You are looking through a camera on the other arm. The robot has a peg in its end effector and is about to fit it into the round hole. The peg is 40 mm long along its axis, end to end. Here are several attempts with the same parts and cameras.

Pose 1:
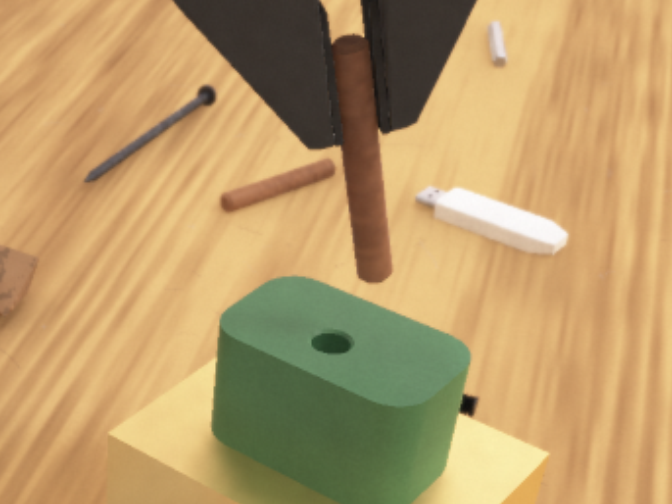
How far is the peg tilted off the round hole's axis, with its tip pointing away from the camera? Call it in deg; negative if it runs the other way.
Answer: 4
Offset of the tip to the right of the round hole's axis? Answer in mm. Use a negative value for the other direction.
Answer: 5
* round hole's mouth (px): [331, 341]
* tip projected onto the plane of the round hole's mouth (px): [366, 331]

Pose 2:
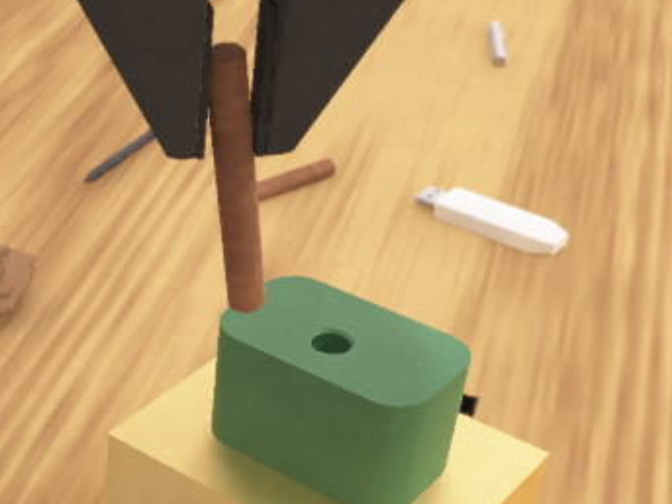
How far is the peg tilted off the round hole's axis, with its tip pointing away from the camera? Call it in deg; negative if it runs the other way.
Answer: 2
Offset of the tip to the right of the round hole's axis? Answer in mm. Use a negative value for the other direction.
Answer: -13
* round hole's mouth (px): [331, 341]
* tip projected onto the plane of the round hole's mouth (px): [239, 386]

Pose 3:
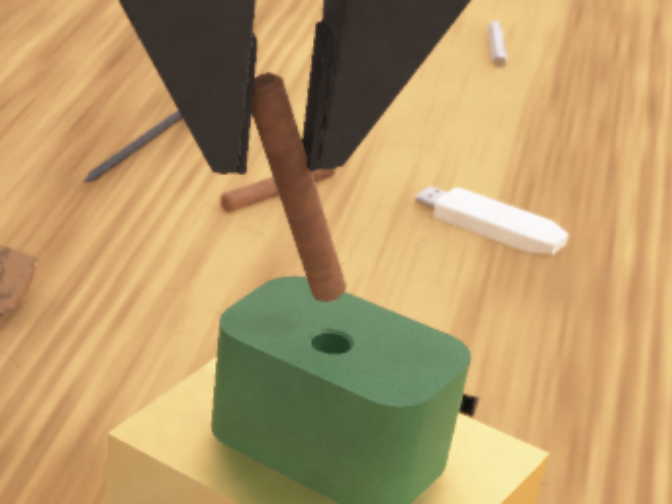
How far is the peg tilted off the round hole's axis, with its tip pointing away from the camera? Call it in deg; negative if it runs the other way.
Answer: 8
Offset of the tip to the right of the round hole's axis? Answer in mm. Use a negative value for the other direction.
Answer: -1
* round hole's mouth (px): [331, 341]
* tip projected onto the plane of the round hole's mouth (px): [325, 328]

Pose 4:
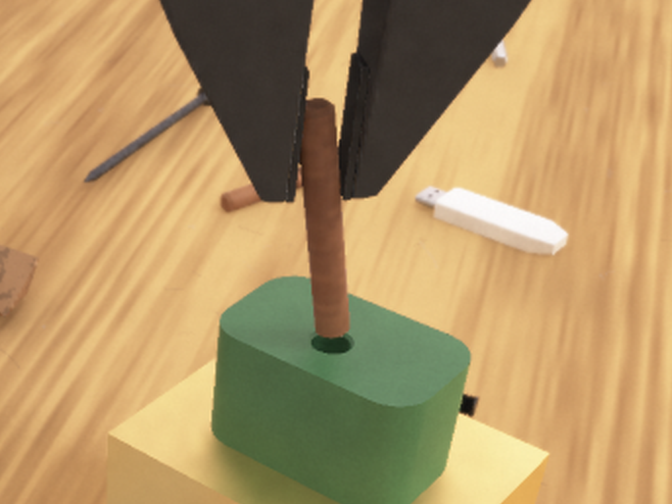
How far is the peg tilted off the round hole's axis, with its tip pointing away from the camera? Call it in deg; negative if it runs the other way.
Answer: 3
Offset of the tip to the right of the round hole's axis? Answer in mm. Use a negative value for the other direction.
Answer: 0
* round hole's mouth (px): [331, 341]
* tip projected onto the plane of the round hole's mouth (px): [331, 341]

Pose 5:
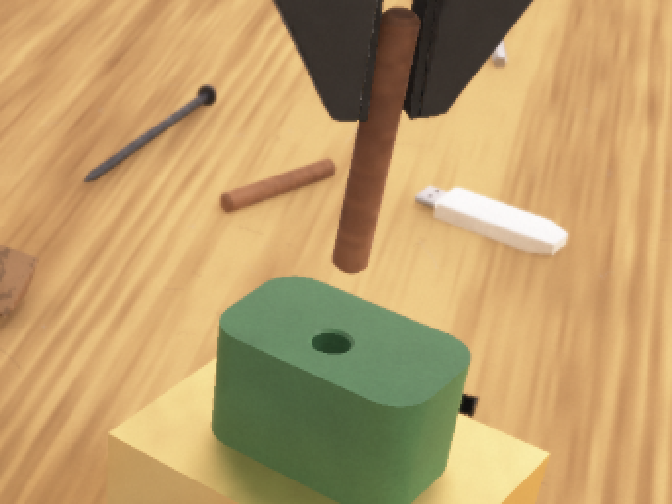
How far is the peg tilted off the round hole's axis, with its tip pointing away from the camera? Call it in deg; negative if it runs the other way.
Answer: 2
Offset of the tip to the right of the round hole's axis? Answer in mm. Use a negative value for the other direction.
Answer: 1
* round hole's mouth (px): [331, 341]
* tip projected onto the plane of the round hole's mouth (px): [335, 352]

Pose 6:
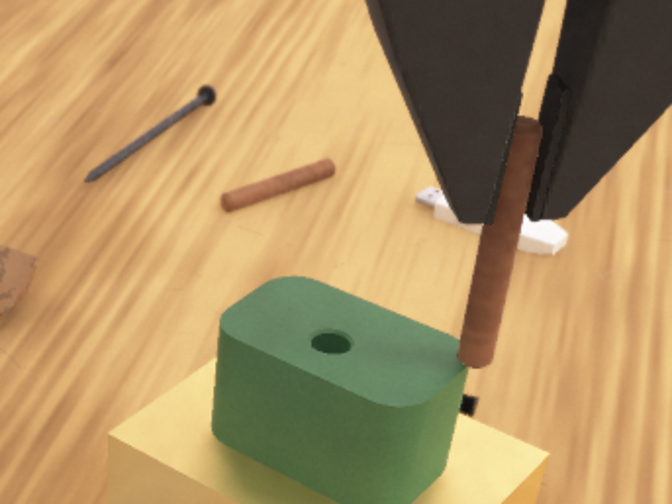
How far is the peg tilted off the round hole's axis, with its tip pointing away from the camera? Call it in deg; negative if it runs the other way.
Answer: -3
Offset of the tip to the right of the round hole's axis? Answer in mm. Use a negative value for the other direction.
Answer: 23
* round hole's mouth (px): [331, 341]
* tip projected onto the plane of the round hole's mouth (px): [473, 363]

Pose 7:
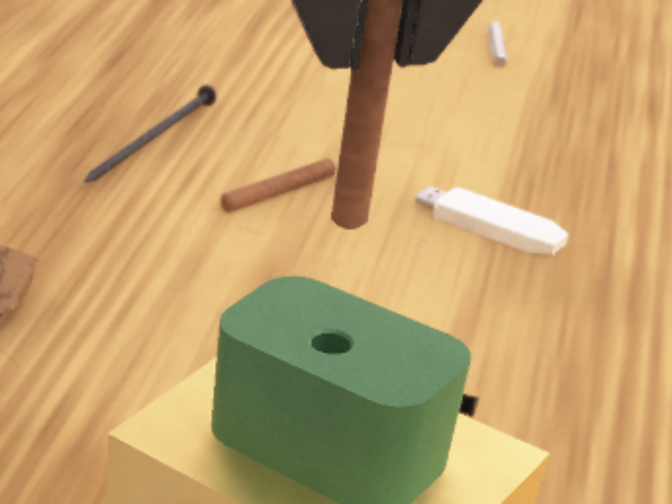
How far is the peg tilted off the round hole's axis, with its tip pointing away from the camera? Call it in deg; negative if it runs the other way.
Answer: 0
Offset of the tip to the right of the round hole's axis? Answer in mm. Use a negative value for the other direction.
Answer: 0
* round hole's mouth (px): [331, 341]
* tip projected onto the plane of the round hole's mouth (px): [331, 341]

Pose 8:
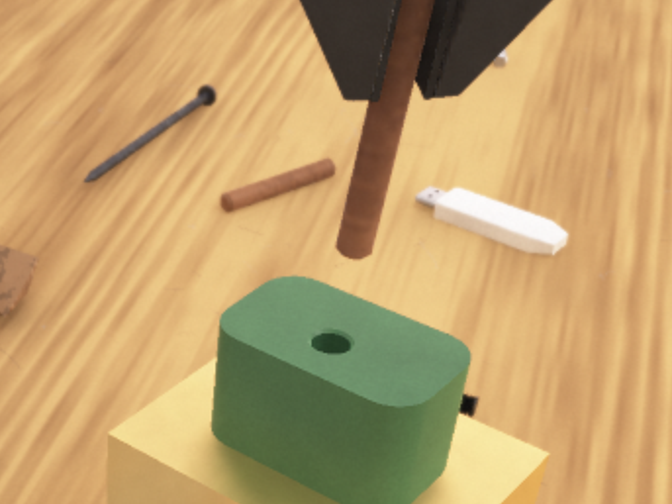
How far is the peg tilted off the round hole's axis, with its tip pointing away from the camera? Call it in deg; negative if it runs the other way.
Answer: -5
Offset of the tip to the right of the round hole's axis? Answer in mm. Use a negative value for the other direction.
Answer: 1
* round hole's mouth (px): [331, 341]
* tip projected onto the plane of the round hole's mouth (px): [337, 353]
